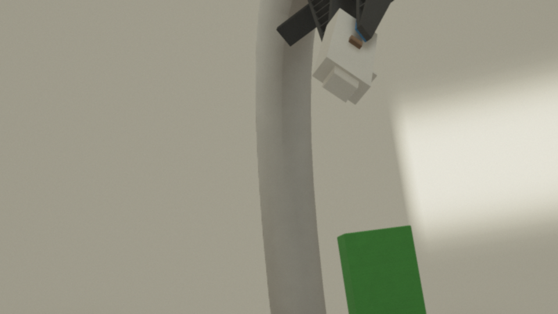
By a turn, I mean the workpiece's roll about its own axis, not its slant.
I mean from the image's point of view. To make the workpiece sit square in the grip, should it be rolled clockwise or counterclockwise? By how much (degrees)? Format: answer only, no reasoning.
clockwise, 17 degrees
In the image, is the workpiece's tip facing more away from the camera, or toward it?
toward
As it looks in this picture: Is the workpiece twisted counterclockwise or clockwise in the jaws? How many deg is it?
counterclockwise, 17 degrees
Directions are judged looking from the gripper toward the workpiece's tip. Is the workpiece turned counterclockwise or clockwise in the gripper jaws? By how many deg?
clockwise, 17 degrees
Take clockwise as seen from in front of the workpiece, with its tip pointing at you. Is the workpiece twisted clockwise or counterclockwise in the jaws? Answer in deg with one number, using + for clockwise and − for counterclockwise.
-17
